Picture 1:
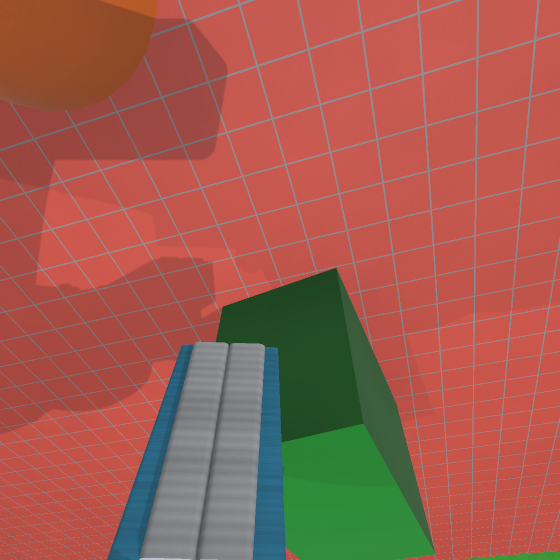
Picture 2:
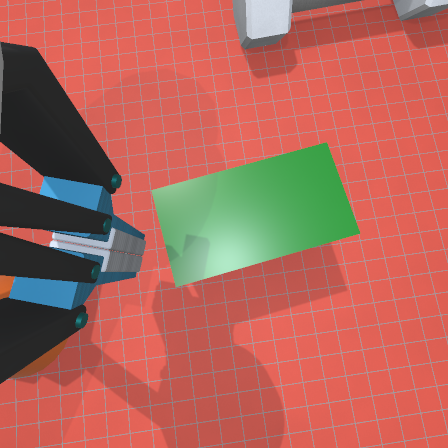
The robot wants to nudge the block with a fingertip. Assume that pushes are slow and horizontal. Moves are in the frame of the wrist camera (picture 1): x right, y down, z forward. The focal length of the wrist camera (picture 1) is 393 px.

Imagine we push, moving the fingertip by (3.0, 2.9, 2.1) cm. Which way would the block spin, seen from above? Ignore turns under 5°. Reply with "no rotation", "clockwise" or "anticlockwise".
clockwise

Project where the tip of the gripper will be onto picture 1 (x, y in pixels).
(339, 451)

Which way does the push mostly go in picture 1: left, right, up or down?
right

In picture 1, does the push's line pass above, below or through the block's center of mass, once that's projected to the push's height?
Above it
